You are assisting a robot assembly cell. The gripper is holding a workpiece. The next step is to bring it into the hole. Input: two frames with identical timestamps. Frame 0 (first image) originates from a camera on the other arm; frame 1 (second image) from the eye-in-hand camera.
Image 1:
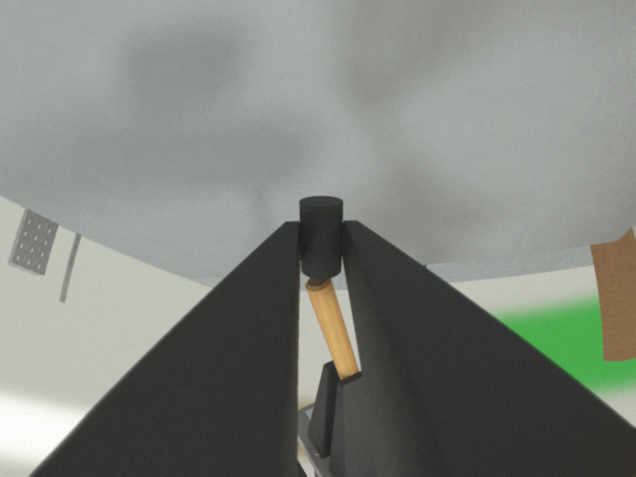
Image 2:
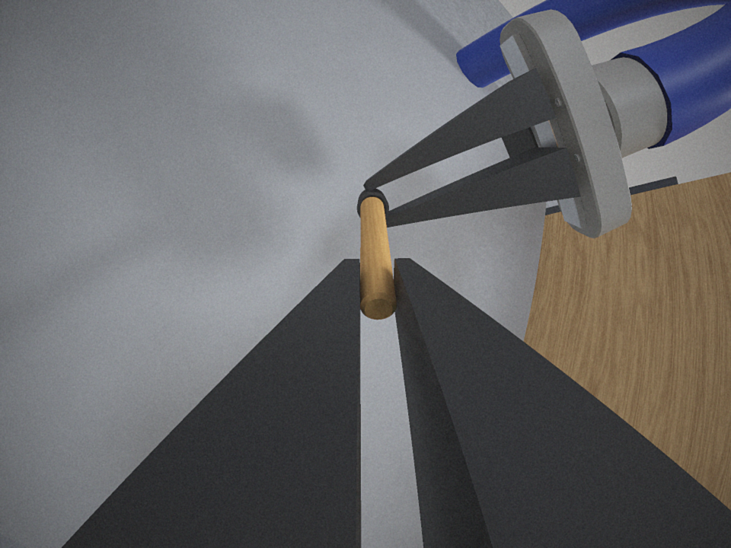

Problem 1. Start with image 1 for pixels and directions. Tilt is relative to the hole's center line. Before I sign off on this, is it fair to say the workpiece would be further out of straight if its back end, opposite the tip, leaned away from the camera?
Yes
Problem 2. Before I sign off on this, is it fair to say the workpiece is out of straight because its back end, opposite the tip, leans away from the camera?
Yes
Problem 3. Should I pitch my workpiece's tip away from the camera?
Yes.
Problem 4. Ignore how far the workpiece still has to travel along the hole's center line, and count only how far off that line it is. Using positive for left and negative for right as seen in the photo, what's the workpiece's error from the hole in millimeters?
+1.8 mm
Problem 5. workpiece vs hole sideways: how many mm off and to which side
1.8 mm, left
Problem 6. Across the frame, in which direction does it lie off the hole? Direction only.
left
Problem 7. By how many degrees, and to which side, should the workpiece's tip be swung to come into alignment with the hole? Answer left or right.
15 degrees, right
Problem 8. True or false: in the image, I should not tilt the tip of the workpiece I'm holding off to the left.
True
